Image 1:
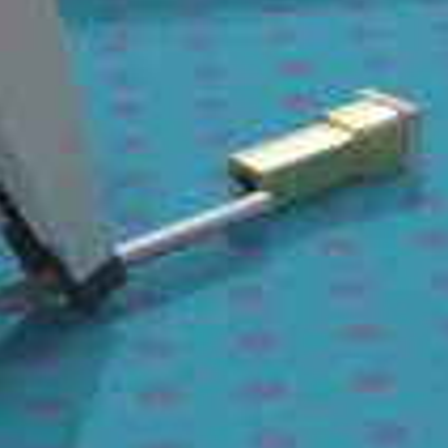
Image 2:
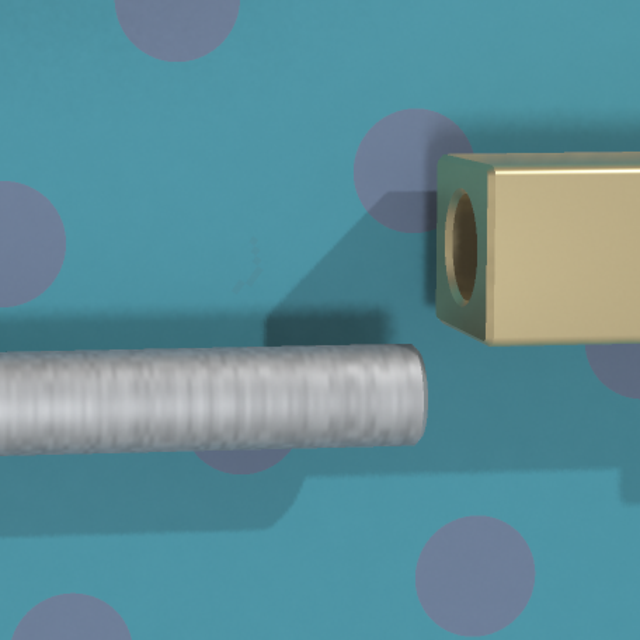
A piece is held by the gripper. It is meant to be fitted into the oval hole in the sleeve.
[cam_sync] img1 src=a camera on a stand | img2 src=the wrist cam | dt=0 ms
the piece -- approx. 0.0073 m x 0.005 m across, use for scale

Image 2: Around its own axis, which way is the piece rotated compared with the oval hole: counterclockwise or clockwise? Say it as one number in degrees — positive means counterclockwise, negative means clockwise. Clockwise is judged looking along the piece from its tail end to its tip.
+2

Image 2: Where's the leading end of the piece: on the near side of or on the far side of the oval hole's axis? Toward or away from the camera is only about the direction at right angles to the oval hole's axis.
far side

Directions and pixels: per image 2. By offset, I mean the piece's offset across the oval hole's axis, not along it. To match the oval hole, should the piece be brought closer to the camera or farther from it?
Closer
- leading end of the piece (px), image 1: (266, 202)
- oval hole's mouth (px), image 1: (245, 184)
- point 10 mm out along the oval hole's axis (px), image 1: (212, 197)
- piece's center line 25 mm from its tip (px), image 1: (180, 234)
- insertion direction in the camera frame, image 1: [0.73, -0.38, 0.57]
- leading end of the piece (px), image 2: (417, 394)
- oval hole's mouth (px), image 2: (460, 247)
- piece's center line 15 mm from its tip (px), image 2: (212, 399)
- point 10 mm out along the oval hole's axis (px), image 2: (323, 249)
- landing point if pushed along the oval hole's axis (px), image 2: (457, 393)
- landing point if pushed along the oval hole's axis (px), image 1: (275, 199)
